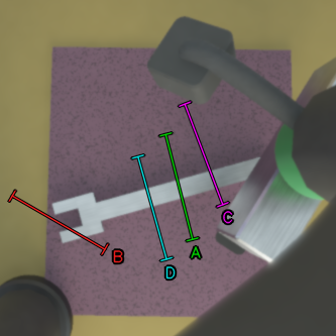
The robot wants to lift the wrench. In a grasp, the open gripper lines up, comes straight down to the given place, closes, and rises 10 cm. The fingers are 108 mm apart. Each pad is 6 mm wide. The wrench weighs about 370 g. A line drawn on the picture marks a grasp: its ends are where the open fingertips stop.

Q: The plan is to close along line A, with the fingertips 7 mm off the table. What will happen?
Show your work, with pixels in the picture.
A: Open fingertips: (165, 134) and (192, 239)
Way in: clear.
The fingers overlap it by 4 mm from their tips.
Width at the pads: 17 mm
Once gripped, the pads press on it head-on.
Weight: about 370 g
Center of mass: (153, 196), 27 mm horizontally from the middle of where it's gripped
The pads can hold that.
Answer: It's held firmly, and lifts cleanly.
